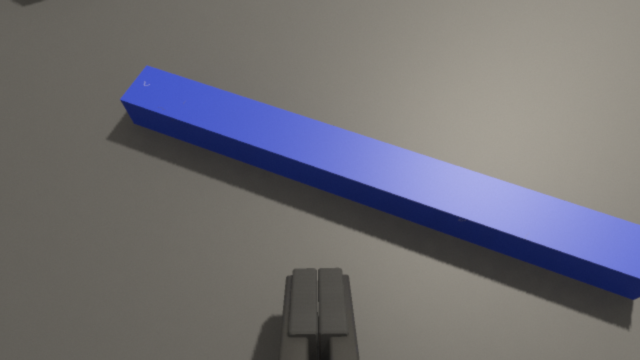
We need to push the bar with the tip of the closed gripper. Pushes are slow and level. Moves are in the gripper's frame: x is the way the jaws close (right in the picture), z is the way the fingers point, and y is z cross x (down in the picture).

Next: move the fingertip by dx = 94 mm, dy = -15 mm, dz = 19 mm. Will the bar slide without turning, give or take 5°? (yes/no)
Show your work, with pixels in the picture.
The push goes from [317, 294] to [599, 216].
In the picture, it goes mostly right.
The center of mass is at [367, 171].
The push's line passes below the center of mass.
Pushing right, below the center of mass, turns it counterclockwise.
Answer: no

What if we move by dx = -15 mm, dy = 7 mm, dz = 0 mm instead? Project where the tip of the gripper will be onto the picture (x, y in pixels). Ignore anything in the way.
[270, 313]

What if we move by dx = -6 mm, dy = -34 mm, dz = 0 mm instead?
[295, 193]

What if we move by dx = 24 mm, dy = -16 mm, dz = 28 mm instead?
[385, 207]
